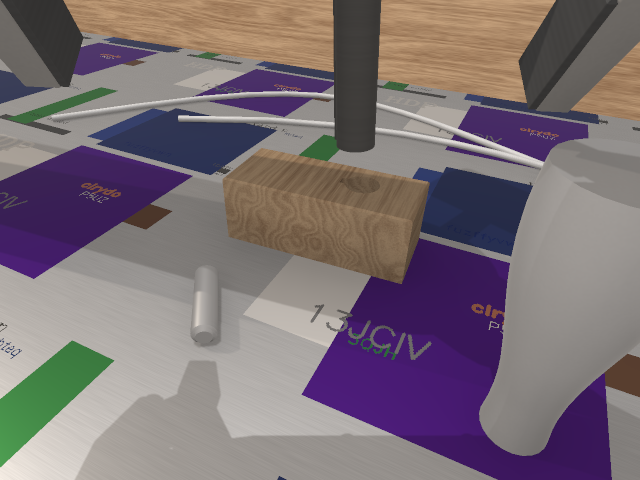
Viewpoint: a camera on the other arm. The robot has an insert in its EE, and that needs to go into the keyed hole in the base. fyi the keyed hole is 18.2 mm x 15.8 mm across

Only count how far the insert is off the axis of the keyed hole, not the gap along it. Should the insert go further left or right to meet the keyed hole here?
right
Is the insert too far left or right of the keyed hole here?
left
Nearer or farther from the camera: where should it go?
farther
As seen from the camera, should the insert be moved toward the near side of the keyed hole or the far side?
far
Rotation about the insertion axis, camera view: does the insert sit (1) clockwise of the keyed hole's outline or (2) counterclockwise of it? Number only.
1
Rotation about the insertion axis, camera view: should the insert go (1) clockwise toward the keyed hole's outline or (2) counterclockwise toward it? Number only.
2
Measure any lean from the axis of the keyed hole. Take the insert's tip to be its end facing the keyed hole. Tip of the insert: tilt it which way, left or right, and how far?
3° to the left
